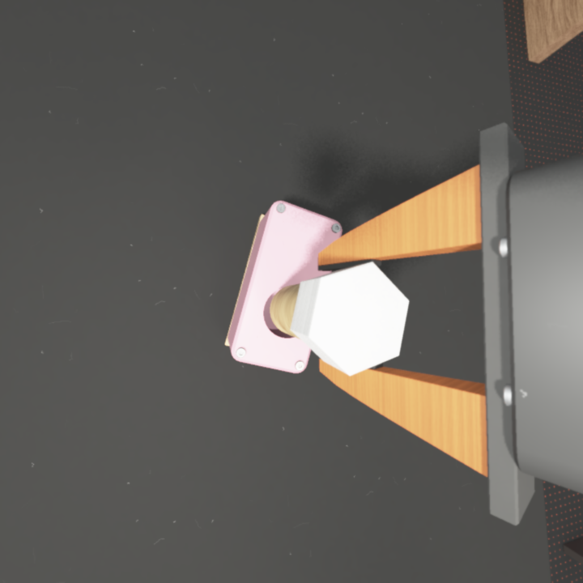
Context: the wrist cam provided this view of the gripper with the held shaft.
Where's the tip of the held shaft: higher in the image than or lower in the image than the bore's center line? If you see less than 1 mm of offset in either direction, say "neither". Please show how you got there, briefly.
Leading end at (293, 309), bore at (288, 312)
Gap along the axis ≈ 3.4 mm
Pushed straight in, it lands at (291, 309)
Its miss has a component of 4.6 px toward the top of the picture
Scale that way ≈ 1.65 px/mm
Offset = 4.6 / 1.65 = 2.8 mm
Final answer: Higher
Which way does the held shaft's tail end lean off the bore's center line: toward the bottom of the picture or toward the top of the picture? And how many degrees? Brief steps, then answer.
Leading end at (293, 309)
50 mm back along its center line: (324, 313)
If it were straight, that would be at (324, 318)
The difference has a component of 4.9 px toward the top of the picture
At about 2.31 px/mm, that's 4.9 / 2.31 = 2.1 mm
Its tail end leans asin(2.1 / 50) = 2° that way, so its leading end points toward the bottom of the picture
Final answer: 2° up
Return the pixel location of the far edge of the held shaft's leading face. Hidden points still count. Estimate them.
(312, 315)
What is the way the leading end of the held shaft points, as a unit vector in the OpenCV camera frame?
[-0.26, 0.03, 0.96]
